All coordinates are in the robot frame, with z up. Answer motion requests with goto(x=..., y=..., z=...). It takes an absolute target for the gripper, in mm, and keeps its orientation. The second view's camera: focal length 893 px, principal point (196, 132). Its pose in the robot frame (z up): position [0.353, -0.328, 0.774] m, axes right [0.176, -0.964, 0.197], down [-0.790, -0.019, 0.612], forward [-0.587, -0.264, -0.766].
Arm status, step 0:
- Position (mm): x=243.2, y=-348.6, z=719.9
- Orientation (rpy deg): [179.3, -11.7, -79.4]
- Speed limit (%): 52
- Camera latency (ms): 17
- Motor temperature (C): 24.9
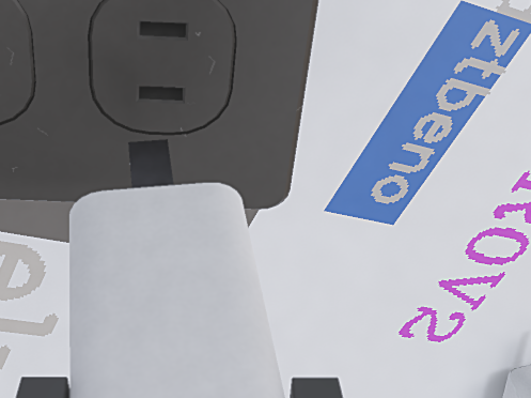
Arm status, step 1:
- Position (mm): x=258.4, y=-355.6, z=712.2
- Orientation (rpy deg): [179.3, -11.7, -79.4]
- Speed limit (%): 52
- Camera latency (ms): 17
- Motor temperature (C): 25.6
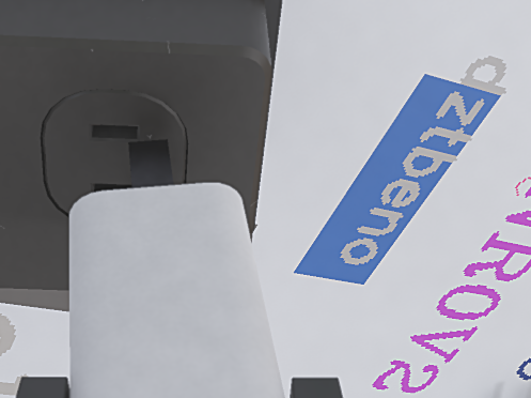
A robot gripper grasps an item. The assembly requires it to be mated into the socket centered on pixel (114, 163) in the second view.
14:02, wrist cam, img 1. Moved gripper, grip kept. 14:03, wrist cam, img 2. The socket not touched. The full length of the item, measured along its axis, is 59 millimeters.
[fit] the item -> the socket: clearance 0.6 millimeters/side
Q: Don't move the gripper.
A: goto(x=258.4, y=-355.6, z=712.2)
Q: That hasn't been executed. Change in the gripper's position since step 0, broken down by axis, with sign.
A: x=15.2, y=-7.0, z=-7.7
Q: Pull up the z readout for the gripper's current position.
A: 712.2
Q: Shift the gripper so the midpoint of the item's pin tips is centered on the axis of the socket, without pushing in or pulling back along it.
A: goto(x=257.6, y=-349.9, z=711.0)
